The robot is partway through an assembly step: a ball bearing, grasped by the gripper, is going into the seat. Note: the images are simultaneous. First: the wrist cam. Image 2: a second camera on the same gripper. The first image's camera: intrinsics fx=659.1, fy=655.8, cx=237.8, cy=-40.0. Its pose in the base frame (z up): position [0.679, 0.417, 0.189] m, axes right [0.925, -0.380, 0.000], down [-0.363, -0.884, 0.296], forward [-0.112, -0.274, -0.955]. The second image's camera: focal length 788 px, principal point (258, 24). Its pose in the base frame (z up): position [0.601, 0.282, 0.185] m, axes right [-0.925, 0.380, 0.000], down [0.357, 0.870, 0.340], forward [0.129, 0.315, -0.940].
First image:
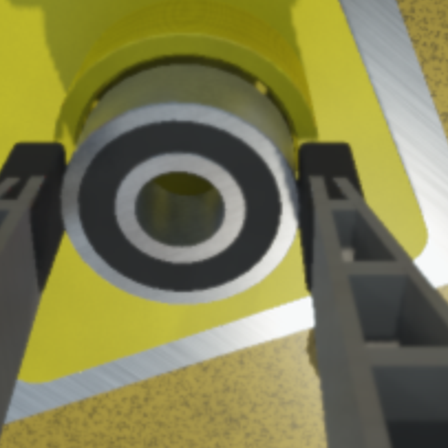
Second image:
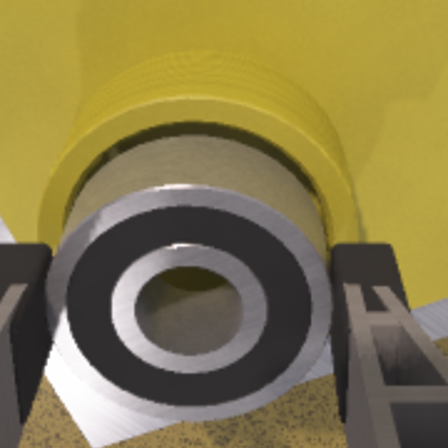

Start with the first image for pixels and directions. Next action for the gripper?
It's lined up and straight, so push it straight in.
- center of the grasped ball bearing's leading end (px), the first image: (186, 161)
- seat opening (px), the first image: (186, 156)
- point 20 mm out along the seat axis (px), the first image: (177, 224)
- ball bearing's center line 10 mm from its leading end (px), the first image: (182, 193)
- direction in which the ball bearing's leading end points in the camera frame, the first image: [0.01, -0.30, 0.95]
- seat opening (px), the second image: (198, 242)
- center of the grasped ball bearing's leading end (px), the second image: (195, 251)
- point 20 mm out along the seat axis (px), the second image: (187, 328)
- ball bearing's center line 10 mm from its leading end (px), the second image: (191, 291)
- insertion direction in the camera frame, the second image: [0.00, -0.34, 0.94]
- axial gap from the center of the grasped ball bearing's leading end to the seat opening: 2.0 mm
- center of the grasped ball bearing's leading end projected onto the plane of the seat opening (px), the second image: (196, 243)
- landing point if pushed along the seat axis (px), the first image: (187, 155)
